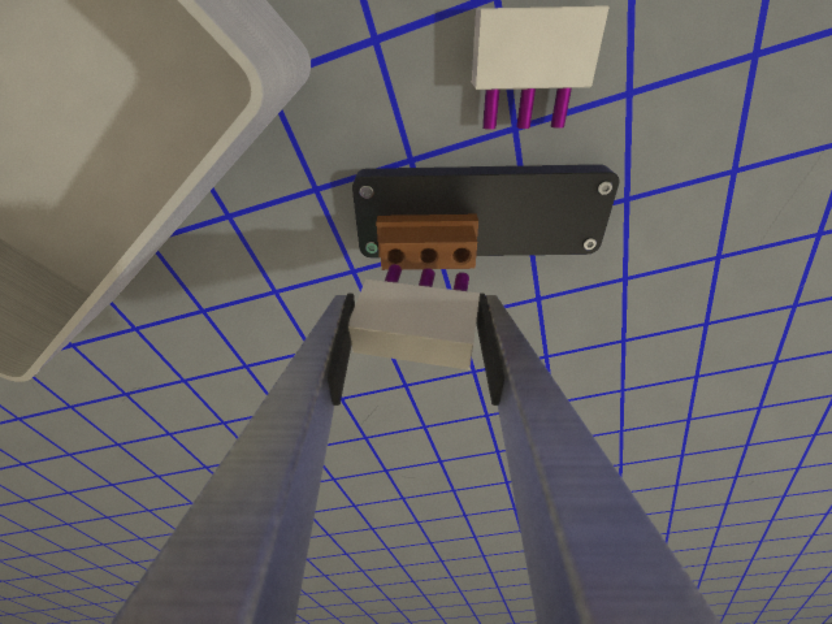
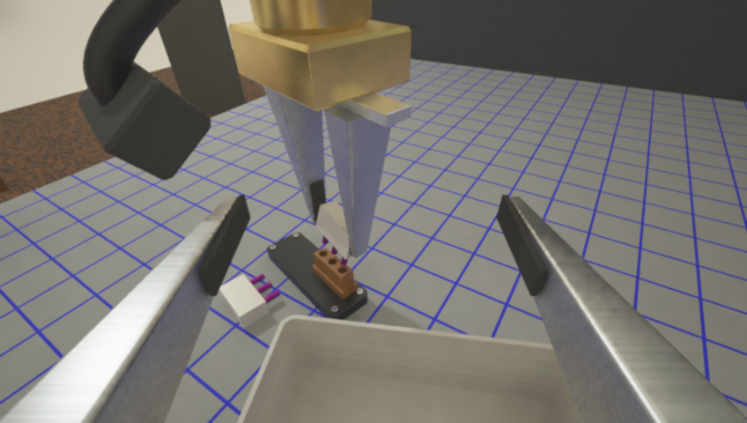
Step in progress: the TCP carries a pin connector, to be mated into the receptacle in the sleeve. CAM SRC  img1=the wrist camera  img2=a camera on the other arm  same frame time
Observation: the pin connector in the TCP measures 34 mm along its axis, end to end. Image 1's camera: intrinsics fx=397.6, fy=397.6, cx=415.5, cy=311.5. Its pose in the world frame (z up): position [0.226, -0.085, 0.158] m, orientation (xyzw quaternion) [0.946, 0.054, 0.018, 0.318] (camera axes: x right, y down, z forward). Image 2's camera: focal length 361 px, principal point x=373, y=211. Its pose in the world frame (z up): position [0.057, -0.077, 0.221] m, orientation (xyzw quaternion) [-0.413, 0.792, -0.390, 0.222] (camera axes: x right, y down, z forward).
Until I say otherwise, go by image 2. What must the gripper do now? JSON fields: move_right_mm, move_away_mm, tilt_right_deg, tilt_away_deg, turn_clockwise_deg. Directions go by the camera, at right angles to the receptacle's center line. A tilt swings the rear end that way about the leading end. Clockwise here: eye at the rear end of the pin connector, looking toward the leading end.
{"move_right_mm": -2.0, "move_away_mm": -1.1, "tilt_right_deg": -15, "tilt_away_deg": 4, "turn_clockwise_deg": -1}
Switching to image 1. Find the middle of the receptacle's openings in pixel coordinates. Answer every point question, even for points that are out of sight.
x=428, y=256
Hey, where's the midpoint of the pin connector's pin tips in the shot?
x=428, y=273
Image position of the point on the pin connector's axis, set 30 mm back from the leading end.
x=411, y=339
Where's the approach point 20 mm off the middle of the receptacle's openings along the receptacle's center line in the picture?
x=429, y=287
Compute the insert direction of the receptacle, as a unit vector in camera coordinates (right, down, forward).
[0.00, -0.60, 0.80]
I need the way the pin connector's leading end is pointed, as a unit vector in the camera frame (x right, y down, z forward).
[0.19, -0.74, 0.65]
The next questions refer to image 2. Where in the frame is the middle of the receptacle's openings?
x=332, y=261
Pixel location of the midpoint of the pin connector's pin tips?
x=334, y=252
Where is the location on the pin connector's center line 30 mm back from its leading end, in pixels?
x=341, y=222
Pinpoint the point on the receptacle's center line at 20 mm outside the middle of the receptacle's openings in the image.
x=329, y=241
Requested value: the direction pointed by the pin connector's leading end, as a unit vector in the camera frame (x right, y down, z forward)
[-0.24, 0.77, 0.59]
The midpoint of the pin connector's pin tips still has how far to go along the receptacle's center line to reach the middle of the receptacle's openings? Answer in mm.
7.7 mm
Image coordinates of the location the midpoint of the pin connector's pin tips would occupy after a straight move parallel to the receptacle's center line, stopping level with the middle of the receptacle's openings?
x=335, y=259
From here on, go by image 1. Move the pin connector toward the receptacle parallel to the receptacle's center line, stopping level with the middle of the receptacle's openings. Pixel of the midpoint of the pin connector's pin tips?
x=428, y=262
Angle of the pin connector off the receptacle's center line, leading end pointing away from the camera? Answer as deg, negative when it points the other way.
-11
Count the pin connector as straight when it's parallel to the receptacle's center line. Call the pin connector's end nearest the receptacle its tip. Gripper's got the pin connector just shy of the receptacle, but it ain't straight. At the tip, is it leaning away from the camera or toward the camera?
Toward
